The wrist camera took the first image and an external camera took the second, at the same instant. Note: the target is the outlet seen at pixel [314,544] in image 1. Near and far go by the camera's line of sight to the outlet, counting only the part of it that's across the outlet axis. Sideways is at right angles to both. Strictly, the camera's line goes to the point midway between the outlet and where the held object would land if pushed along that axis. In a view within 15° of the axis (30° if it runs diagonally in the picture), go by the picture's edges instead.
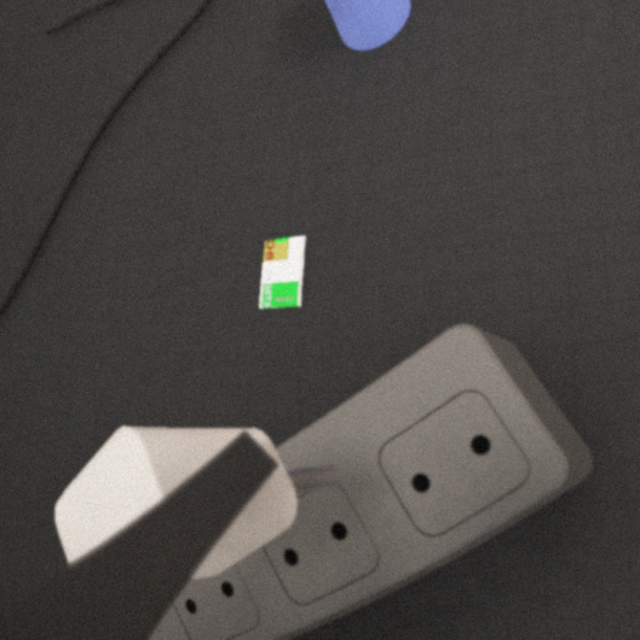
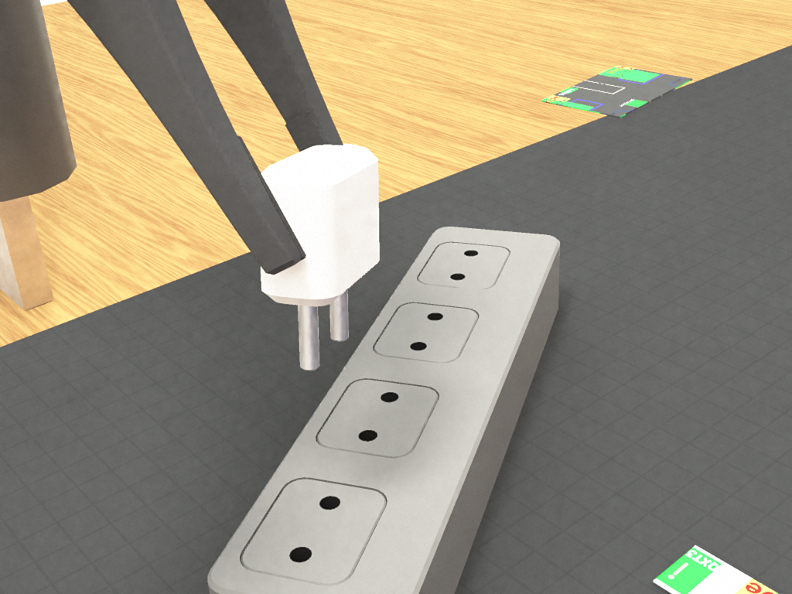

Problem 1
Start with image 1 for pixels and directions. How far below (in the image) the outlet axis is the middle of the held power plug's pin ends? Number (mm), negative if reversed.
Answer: -12

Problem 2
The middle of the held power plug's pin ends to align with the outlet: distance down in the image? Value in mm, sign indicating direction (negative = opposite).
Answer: +12

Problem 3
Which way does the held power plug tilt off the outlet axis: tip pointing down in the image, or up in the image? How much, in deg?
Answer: Up, 4°
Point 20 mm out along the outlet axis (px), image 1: (266, 551)
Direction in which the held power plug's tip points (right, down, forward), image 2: [0.01, 0.95, 0.32]
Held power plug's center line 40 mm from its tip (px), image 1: (126, 515)
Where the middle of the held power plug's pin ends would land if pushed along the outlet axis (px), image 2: (339, 492)
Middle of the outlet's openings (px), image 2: (379, 415)
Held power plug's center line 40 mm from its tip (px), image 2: (320, 184)
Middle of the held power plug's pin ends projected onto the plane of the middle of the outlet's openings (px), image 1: (406, 487)

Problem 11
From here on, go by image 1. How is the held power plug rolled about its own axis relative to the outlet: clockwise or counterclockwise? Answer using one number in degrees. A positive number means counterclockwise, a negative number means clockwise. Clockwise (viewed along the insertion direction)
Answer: +1

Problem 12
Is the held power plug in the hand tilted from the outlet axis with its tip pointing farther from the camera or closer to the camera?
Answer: Closer

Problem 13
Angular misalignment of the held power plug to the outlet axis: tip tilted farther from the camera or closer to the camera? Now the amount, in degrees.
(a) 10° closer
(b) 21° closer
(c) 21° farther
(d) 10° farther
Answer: a
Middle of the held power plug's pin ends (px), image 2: (325, 353)
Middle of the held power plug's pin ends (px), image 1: (305, 495)
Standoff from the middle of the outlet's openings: 42 mm

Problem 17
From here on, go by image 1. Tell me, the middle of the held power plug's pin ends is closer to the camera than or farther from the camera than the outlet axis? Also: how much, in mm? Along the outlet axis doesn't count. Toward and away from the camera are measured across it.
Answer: Closer, 32 mm

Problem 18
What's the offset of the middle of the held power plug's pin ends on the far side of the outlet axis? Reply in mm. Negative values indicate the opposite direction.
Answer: -32
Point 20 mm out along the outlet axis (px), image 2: (374, 355)

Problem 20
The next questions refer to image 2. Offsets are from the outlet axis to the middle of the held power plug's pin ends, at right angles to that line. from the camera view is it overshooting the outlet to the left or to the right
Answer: to the left

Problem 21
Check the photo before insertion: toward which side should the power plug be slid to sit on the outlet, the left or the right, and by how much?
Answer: The right, 12 mm
